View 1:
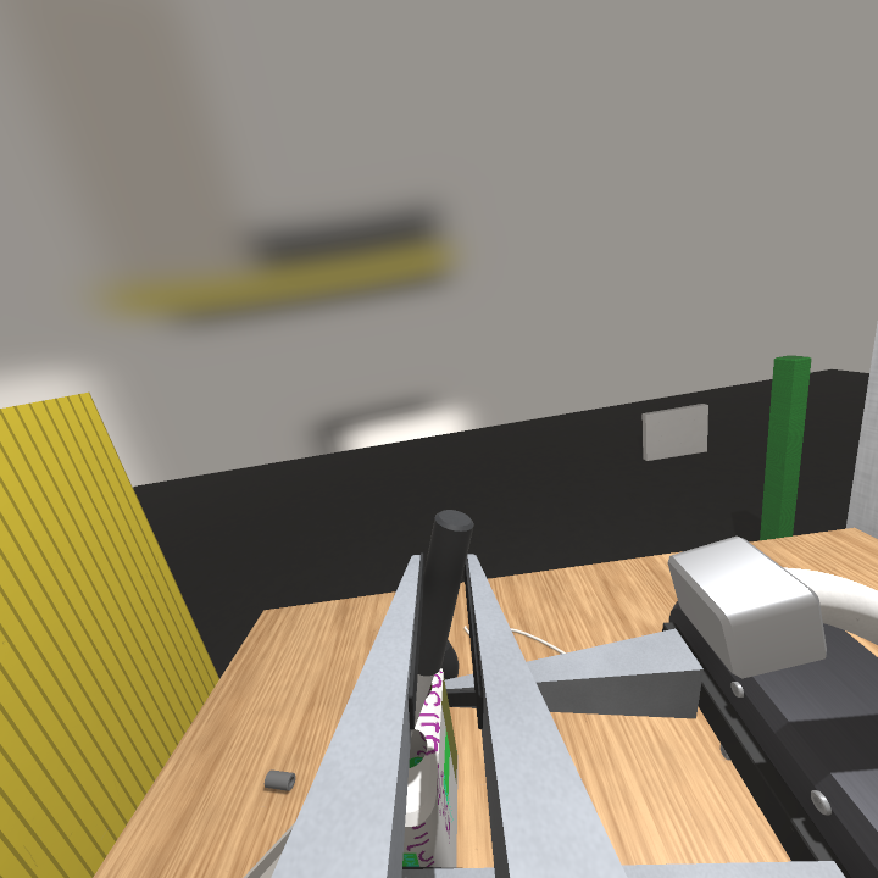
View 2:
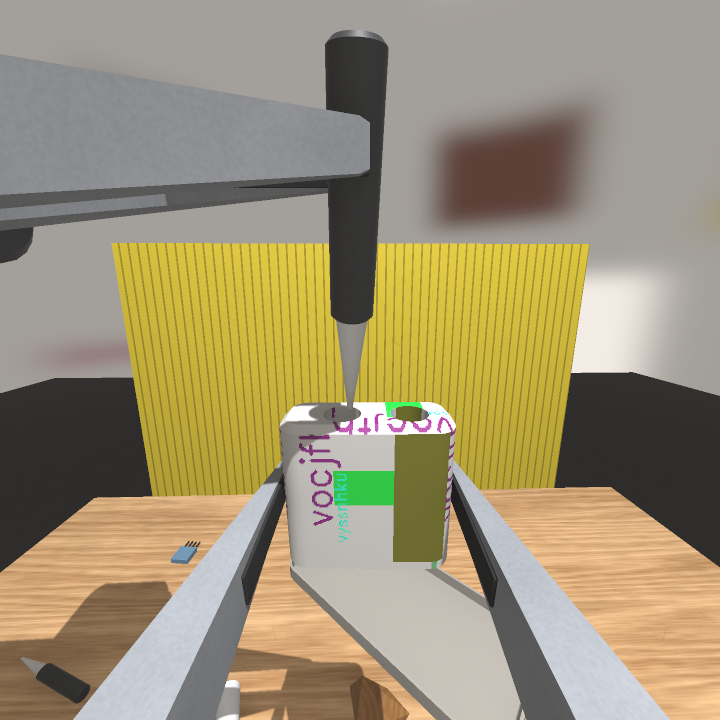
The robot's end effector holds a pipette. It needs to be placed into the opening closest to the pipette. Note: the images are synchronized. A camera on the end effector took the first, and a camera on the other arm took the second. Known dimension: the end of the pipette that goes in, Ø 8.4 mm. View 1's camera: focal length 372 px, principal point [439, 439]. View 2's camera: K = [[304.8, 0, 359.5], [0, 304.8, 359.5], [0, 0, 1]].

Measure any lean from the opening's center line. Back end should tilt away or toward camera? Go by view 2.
away
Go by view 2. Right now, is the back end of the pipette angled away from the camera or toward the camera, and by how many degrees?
Toward the camera, 18 degrees
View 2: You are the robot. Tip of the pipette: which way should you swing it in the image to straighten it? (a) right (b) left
a
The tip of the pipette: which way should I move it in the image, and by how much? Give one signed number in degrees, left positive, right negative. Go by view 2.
-2°
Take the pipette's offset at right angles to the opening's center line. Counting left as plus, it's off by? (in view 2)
-2.5 mm
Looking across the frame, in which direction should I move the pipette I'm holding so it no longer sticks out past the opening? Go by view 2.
To the left.
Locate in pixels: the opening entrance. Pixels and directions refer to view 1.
[409, 747]
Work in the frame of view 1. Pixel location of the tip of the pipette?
[409, 735]
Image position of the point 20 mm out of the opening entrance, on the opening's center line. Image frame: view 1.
[399, 703]
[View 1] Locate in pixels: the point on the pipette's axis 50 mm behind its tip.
[434, 613]
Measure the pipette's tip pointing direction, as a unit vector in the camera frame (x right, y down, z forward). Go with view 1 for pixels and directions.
[-0.18, 0.95, 0.27]
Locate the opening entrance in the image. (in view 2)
[342, 413]
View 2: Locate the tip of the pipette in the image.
[350, 407]
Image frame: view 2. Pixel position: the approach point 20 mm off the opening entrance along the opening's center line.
[340, 351]
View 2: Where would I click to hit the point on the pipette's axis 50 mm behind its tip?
[353, 239]
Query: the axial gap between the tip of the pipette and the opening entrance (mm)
2.0 mm
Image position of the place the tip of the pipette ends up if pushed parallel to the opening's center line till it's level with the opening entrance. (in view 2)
[350, 413]
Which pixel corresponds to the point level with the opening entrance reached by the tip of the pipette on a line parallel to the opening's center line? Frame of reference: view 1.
[410, 739]
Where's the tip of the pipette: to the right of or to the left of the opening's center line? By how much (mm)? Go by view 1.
right, 0.8 mm
